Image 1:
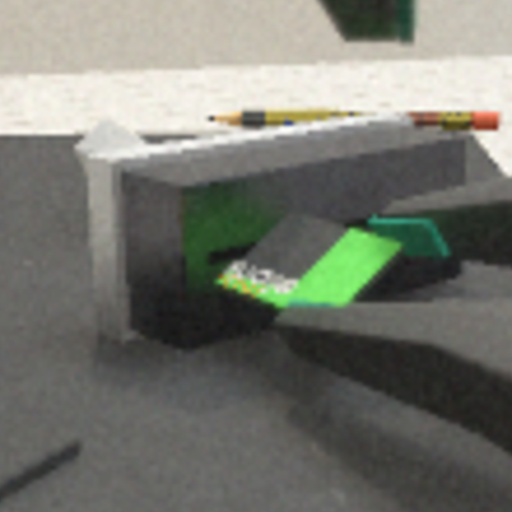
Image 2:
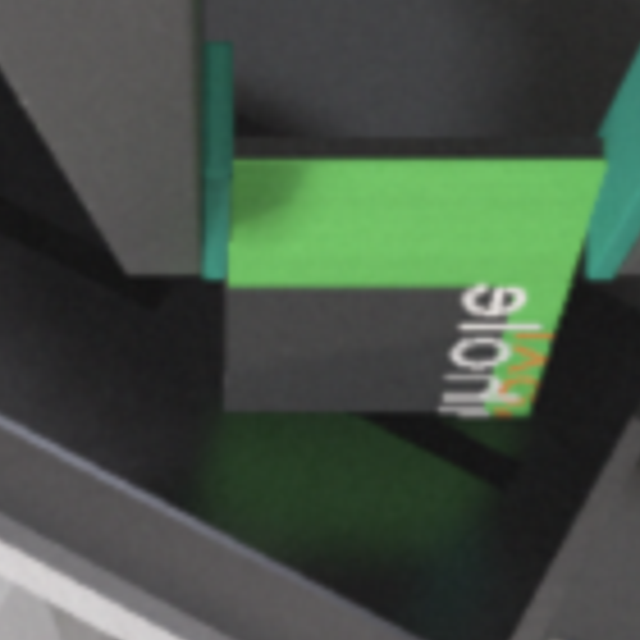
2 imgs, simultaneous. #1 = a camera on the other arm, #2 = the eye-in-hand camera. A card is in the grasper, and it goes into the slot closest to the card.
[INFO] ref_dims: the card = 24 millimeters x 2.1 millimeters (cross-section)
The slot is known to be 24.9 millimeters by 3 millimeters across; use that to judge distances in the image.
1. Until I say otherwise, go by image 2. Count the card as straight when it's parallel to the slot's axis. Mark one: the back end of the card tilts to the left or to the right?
left
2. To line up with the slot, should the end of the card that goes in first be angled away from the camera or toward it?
away
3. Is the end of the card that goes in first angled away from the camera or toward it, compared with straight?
toward
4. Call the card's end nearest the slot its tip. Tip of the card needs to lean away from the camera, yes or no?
Yes
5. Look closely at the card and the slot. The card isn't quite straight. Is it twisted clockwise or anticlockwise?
anticlockwise
